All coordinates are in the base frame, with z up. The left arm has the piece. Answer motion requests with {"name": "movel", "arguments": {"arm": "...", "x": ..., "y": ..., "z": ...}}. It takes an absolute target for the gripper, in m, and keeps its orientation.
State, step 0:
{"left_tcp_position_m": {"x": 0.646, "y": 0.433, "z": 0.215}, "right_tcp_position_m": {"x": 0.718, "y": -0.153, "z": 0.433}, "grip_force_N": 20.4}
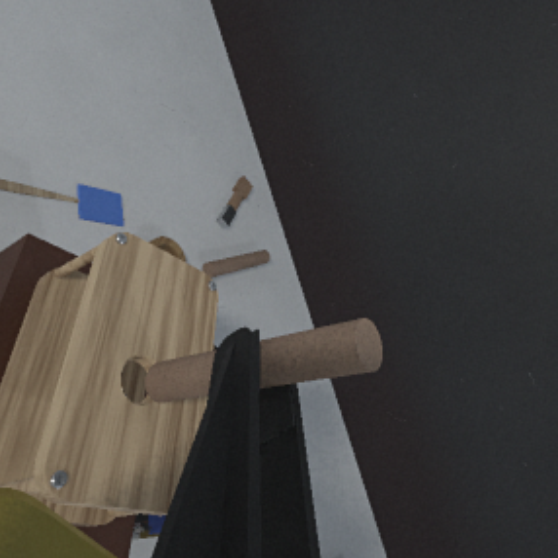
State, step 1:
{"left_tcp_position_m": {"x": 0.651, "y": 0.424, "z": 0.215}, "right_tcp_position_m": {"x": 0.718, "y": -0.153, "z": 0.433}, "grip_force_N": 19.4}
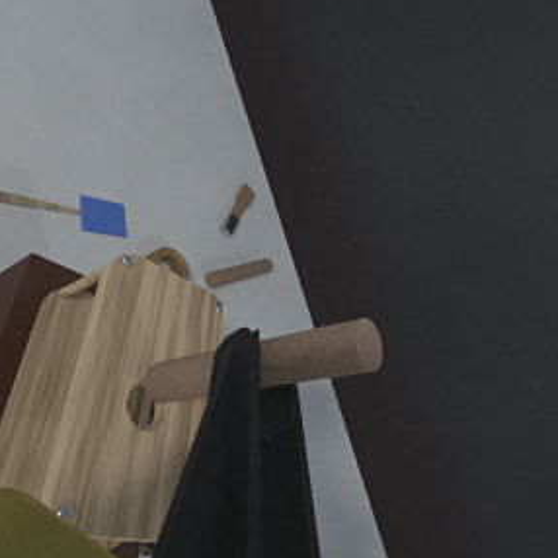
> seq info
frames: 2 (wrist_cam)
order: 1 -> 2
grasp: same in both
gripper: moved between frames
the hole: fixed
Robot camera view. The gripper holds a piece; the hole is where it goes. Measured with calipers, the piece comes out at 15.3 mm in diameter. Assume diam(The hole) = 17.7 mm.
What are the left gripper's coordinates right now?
{"x": 0.651, "y": 0.424, "z": 0.215}
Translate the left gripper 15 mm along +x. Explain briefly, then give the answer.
Now at {"x": 0.651, "y": 0.424, "z": 0.215}
Move by {"x": 0.015, "y": 0.000, "z": 0.000}
x: 0.651 + 0.015 = 0.666
y: 0.424 + 0.000 = 0.424
z: 0.215 + 0.000 = 0.215
Final answer: {"name": "movel", "arguments": {"arm": "left", "x": 0.666, "y": 0.424, "z": 0.215}}
